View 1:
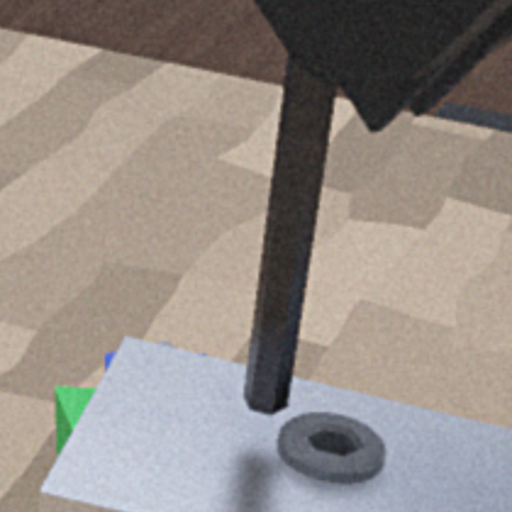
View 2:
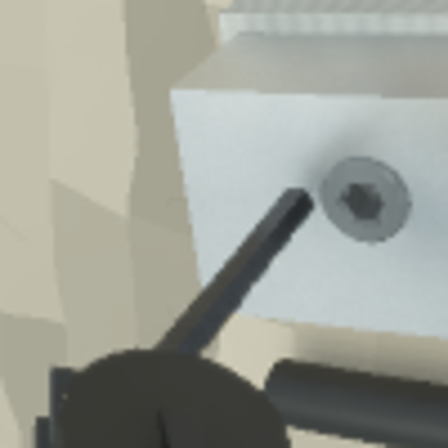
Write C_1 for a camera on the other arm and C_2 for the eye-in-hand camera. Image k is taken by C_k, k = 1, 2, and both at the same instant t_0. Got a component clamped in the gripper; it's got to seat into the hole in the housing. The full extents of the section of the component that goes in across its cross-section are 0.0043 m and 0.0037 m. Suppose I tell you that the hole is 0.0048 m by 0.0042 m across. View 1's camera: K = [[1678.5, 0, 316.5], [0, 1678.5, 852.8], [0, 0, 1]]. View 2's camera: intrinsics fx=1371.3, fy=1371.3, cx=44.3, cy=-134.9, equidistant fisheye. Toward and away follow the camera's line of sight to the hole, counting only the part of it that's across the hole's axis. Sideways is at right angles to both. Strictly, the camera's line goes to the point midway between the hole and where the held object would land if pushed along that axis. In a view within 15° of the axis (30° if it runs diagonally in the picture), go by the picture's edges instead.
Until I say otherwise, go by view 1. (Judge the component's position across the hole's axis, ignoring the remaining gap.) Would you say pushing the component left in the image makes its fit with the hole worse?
Yes
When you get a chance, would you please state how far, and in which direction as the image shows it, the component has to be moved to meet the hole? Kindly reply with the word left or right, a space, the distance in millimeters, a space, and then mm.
right 6.7 mm
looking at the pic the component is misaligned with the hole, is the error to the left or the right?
to the left
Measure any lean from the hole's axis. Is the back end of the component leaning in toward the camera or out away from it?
toward
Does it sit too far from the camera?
Yes.
